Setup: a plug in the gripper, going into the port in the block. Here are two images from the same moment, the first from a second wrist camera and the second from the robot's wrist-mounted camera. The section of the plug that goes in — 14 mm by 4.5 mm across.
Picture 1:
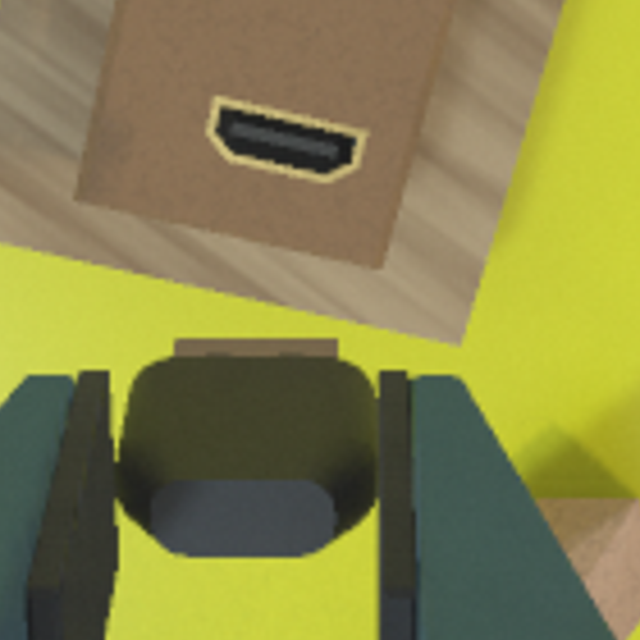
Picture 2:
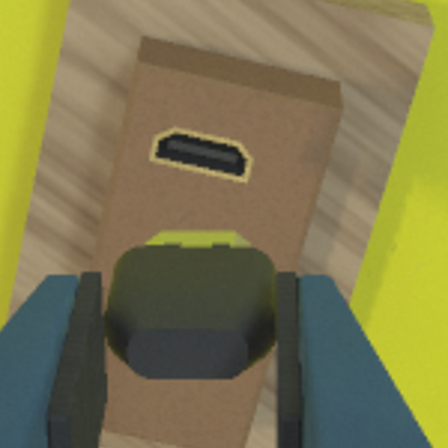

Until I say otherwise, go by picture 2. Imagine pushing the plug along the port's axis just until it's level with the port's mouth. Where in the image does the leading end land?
[209, 129]
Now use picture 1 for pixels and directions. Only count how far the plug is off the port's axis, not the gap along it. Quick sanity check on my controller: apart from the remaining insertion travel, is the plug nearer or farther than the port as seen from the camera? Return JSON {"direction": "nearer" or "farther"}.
{"direction": "farther"}
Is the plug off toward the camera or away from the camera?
away from the camera
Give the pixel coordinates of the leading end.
[256, 359]
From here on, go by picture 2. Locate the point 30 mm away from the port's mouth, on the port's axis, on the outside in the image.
[194, 235]
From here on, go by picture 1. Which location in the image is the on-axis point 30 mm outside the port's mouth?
[274, 261]
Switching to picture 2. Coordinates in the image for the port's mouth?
[202, 153]
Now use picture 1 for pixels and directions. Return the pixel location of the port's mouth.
[284, 142]
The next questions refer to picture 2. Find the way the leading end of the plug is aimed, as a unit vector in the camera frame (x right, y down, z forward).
[0.02, -0.43, 0.90]
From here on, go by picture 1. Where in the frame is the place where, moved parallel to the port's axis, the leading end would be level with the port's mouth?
[273, 179]
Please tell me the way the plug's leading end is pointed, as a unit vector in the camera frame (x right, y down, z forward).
[0.01, -0.40, 0.92]
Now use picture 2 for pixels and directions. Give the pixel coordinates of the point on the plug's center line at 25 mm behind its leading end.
[188, 344]
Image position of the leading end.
[198, 246]
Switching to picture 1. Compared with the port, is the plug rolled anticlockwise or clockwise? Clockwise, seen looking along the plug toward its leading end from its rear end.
Anticlockwise
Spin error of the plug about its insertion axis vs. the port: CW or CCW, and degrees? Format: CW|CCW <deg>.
CCW 14
